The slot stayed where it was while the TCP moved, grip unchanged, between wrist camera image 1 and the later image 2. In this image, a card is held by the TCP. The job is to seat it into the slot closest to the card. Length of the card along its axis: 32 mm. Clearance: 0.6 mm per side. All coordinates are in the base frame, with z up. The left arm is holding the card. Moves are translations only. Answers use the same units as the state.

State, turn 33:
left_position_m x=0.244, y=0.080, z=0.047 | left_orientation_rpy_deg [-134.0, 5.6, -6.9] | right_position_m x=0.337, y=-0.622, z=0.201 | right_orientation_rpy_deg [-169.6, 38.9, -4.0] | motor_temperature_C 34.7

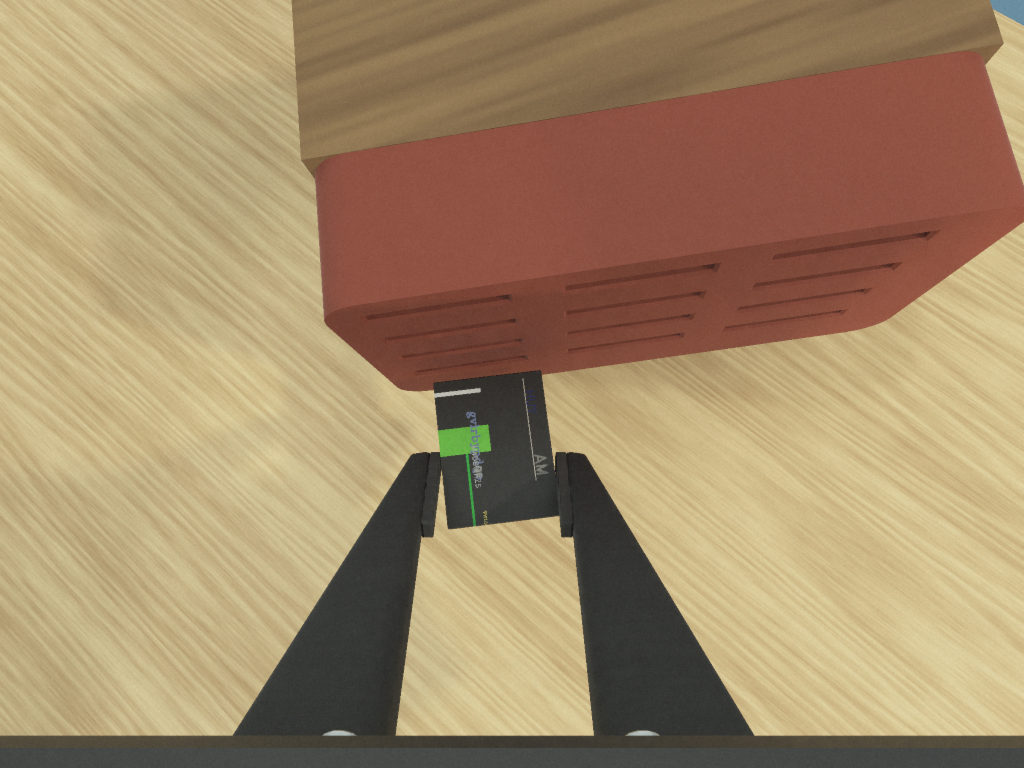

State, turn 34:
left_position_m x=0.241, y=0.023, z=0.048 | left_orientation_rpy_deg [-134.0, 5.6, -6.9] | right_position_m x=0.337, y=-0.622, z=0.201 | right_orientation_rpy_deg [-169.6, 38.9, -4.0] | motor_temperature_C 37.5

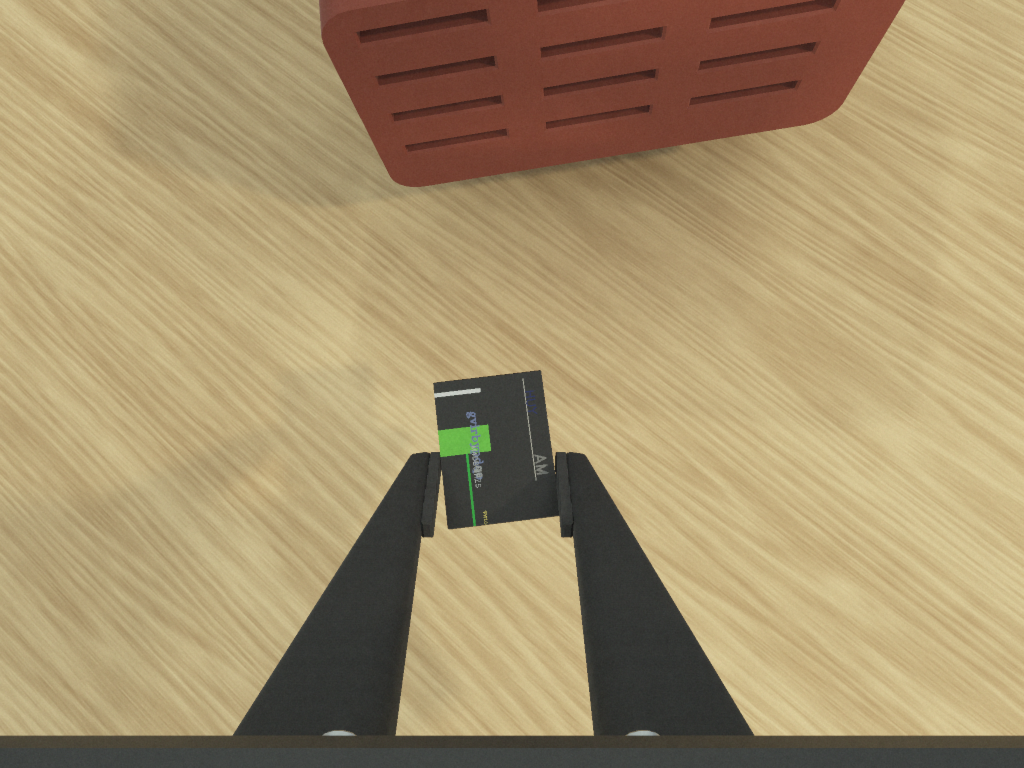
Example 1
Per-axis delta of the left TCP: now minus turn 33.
x=-0.003, y=-0.057, z=0.001
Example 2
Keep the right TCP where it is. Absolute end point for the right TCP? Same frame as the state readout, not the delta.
x=0.337, y=-0.622, z=0.201
